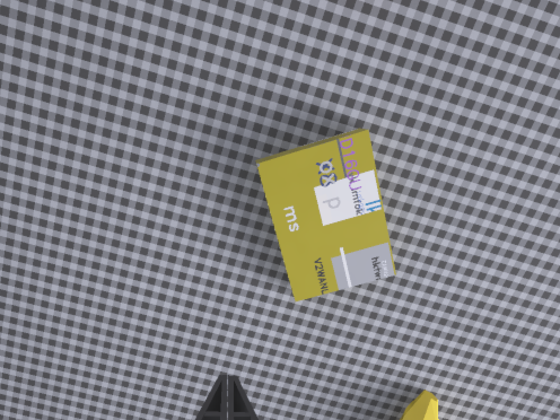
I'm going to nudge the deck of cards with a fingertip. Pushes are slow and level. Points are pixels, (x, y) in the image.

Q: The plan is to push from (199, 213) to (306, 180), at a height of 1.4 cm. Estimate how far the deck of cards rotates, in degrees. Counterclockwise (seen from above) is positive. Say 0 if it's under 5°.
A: -26

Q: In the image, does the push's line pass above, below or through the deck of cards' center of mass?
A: Above it

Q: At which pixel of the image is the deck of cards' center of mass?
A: (326, 218)
